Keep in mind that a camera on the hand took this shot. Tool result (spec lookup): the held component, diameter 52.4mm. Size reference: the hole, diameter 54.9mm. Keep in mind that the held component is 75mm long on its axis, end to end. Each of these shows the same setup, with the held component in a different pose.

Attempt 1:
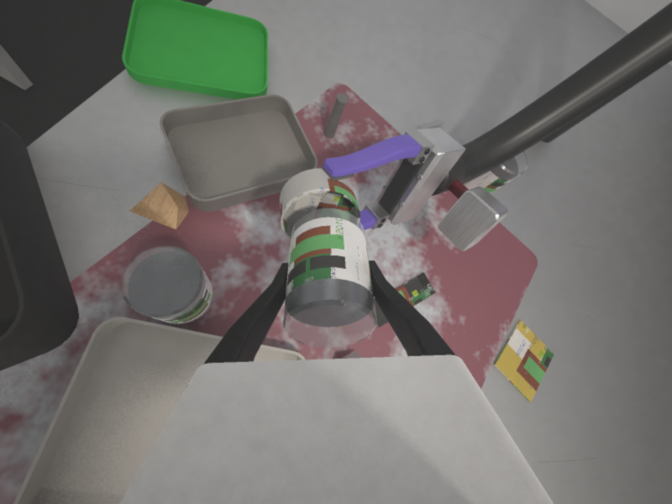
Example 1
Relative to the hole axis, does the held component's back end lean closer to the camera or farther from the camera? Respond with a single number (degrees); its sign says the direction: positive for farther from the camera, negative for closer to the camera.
-5
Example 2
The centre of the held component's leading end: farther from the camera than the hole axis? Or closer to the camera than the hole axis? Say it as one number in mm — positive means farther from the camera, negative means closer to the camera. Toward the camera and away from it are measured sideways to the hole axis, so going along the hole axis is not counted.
6
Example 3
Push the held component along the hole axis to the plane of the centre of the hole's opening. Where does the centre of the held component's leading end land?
[326, 226]

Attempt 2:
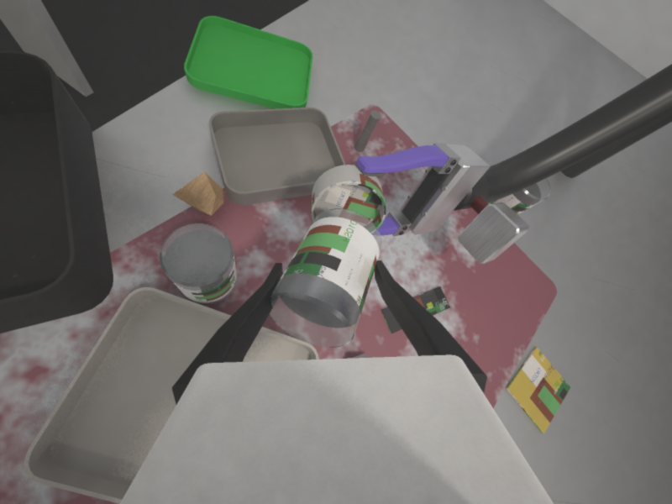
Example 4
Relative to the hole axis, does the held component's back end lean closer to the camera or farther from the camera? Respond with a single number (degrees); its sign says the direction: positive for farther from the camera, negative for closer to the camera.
-2
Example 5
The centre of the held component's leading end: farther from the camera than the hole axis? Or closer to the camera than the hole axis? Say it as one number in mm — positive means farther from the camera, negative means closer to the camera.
1
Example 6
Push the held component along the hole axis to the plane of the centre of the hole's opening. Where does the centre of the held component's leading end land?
[345, 215]

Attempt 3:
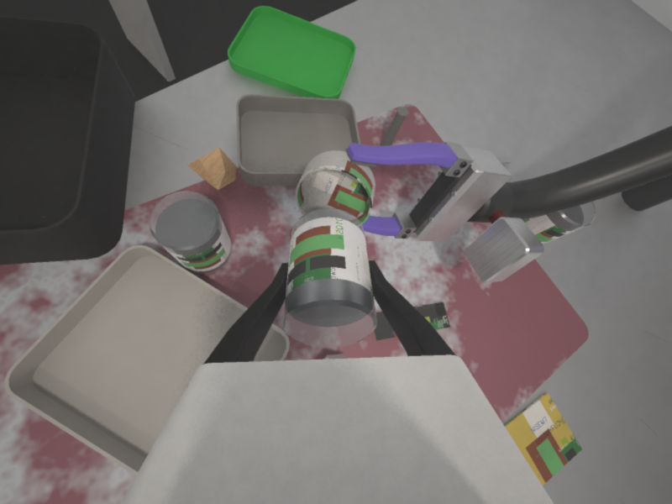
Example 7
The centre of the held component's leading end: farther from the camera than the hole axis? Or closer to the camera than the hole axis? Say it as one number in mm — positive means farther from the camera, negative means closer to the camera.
13
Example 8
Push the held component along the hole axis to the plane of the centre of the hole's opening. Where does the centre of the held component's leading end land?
[333, 216]

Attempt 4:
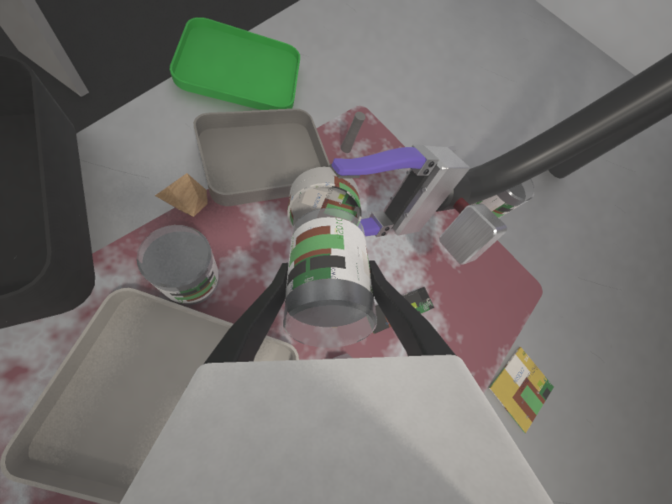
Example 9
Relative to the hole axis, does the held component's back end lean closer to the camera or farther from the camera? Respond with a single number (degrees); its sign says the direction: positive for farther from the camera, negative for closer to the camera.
0
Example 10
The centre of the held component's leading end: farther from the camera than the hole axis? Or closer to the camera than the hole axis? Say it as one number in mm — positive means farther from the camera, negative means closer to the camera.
-2
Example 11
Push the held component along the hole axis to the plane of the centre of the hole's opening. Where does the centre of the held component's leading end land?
[327, 214]

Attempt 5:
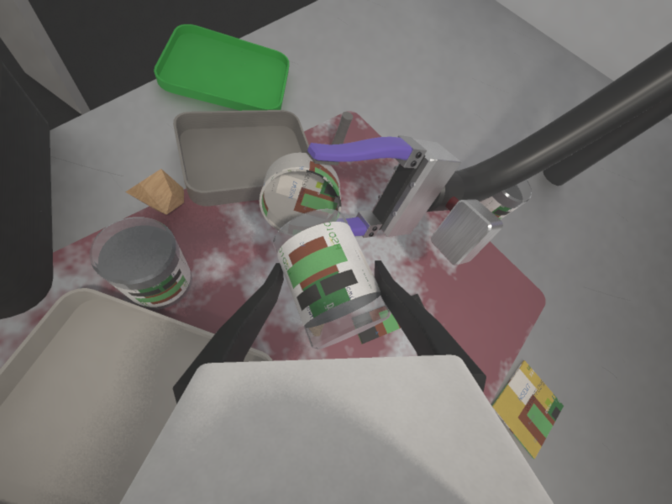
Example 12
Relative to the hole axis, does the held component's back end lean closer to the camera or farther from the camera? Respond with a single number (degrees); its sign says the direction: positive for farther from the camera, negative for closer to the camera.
23
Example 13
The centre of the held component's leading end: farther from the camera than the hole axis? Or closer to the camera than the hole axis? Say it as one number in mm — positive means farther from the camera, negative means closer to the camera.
7
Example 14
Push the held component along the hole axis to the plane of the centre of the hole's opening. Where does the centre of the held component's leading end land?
[309, 215]

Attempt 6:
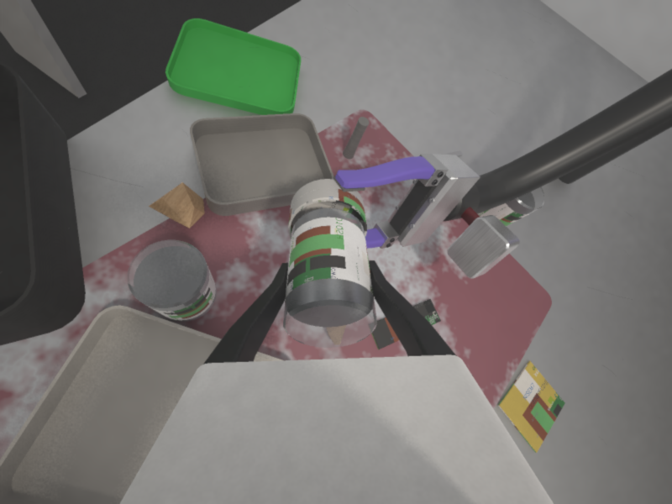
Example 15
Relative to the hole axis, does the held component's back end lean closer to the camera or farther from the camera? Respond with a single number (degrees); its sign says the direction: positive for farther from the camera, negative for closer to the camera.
0
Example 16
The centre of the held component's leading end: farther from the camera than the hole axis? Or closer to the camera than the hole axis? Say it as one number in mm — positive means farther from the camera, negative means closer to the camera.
0
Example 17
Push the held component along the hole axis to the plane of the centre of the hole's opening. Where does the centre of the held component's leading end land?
[328, 231]

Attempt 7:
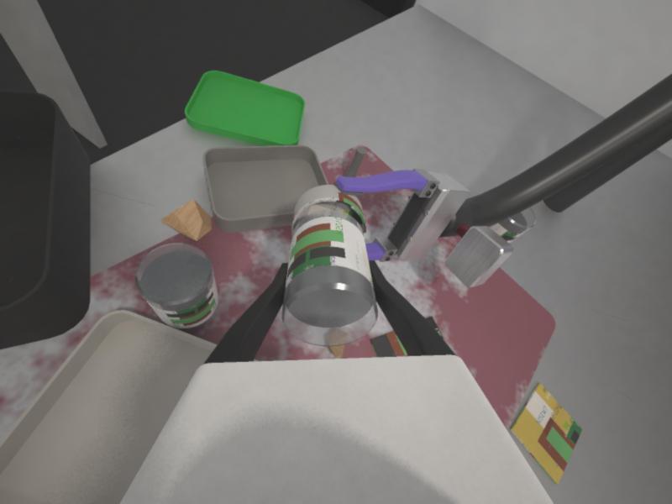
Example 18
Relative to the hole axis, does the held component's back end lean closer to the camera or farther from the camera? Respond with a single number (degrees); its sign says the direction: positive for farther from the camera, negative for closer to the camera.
0
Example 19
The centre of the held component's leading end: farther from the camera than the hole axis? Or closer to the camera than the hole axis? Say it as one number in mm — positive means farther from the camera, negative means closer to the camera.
-2
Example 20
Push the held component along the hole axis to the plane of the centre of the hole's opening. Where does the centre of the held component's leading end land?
[328, 230]

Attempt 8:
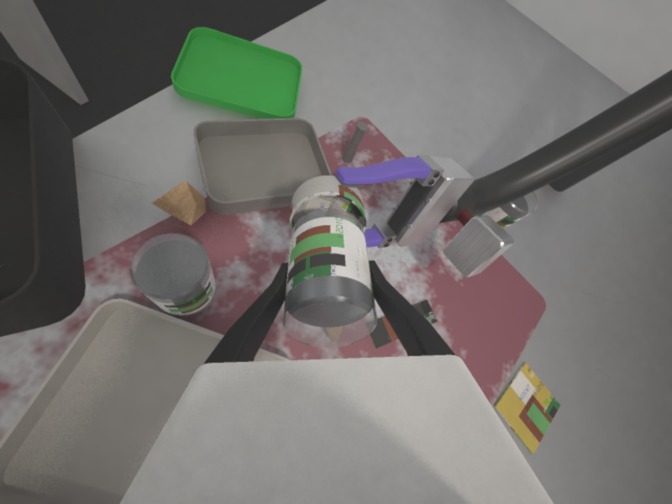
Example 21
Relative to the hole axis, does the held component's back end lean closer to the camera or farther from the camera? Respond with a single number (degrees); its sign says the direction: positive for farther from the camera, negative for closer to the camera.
0
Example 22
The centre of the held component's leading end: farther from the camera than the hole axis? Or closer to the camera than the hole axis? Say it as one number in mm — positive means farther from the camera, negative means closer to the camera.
0
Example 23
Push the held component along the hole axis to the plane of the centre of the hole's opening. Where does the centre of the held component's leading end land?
[327, 226]
